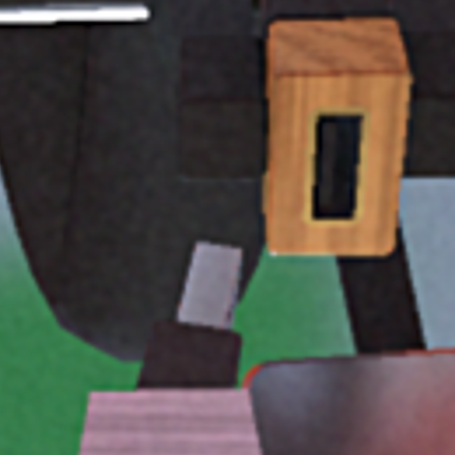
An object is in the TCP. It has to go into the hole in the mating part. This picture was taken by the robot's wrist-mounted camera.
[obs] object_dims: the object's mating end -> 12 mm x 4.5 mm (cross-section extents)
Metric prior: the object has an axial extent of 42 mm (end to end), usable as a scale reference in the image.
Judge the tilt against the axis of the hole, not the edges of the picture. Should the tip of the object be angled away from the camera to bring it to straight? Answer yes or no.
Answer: yes

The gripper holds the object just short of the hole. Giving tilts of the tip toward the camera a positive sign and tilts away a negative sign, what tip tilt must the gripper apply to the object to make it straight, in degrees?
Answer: -10°

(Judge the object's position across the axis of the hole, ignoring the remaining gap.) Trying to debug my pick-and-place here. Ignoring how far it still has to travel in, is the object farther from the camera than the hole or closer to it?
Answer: Farther

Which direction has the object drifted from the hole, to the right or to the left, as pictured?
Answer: It has drifted to the left.

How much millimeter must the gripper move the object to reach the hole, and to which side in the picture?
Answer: 13.1 mm to the right

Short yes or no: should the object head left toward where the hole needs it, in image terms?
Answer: No

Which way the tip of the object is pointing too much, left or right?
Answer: It points too much to the right.

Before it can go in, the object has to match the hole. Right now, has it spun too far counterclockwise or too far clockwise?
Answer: clockwise

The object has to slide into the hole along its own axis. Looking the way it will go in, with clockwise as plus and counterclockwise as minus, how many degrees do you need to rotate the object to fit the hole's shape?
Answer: -5°
